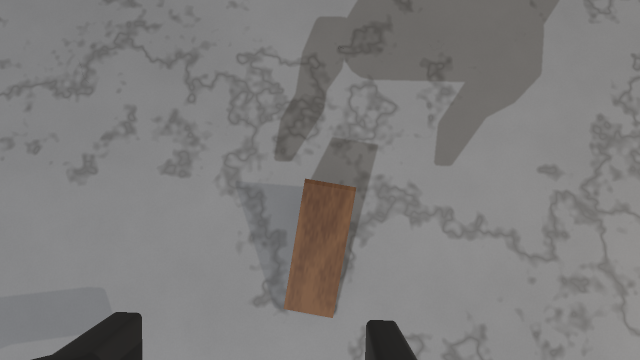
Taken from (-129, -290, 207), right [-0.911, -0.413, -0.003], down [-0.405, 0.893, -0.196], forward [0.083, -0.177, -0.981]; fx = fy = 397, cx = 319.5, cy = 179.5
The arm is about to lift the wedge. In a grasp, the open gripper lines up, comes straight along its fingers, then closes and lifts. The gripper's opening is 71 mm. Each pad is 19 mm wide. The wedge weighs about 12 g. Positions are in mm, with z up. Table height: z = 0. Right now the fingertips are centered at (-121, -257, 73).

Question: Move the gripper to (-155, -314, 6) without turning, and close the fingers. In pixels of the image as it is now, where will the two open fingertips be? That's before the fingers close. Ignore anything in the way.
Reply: (316, 234) and (458, 238)

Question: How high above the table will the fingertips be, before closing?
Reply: 6 mm

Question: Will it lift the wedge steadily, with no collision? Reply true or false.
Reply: false

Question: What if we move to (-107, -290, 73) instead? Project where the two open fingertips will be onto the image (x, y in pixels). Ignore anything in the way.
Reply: (154, 228) and (366, 234)

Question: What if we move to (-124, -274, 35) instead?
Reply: (208, 287) and (377, 292)

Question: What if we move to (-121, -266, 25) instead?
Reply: (199, 301) and (360, 306)
